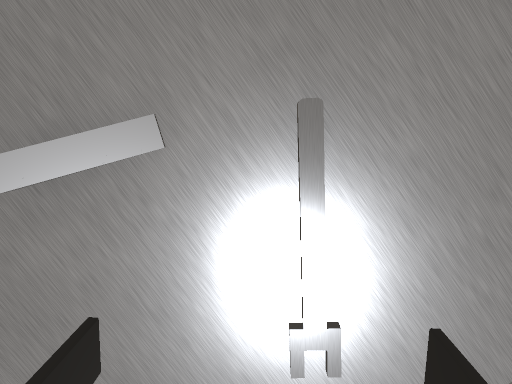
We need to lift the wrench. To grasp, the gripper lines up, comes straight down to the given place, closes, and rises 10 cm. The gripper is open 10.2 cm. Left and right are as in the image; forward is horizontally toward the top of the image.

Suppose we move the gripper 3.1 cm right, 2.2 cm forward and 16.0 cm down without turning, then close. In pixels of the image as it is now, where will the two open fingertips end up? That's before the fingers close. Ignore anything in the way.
(237, 193) and (382, 197)

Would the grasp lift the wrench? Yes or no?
Yes

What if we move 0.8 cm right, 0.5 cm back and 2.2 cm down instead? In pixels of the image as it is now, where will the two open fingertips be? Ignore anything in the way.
(147, 326) and (424, 335)

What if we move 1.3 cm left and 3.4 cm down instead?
(102, 299) and (358, 306)

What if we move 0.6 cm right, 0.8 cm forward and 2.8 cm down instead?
(144, 287) and (413, 295)
